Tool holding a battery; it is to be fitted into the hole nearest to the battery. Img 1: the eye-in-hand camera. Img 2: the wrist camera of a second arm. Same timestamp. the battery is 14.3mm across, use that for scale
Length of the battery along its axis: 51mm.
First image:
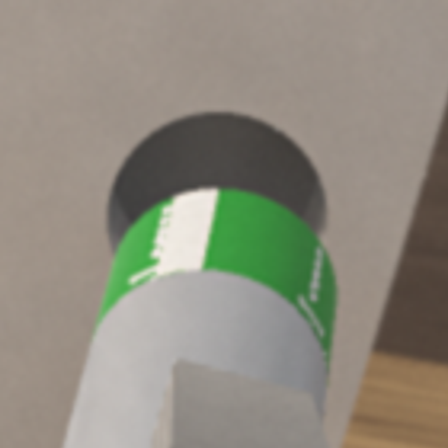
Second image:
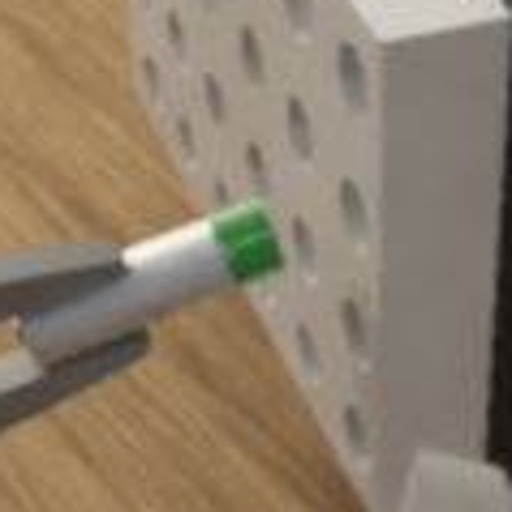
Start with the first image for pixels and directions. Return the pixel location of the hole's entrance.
[217, 219]
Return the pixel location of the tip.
[224, 288]
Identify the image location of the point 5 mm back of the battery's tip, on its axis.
[216, 327]
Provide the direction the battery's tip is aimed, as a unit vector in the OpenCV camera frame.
[0.07, -0.50, 0.87]
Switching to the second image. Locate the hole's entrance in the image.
[354, 216]
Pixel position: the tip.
[274, 235]
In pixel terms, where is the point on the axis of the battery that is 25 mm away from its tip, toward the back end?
[149, 283]
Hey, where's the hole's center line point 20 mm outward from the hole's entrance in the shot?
[255, 239]
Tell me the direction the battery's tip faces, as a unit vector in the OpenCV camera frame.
[0.92, -0.38, 0.11]
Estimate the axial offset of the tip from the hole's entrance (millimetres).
16.3
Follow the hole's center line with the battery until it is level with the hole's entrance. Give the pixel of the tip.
[354, 216]
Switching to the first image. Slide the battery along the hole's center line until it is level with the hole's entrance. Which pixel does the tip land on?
[220, 218]
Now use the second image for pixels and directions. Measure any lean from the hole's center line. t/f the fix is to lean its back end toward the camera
true
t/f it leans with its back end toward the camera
false
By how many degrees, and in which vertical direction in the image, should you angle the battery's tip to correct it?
8° down
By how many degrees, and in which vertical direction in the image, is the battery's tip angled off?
8° up
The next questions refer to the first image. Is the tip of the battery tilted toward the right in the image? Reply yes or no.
yes
